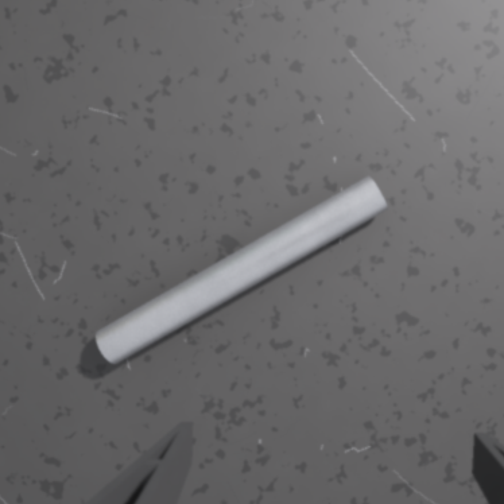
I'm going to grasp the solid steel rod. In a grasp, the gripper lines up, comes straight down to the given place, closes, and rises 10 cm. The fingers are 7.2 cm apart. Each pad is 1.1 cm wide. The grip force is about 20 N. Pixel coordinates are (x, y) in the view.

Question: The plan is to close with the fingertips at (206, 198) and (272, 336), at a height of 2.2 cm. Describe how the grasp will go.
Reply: The fingers miss it, and close on air.
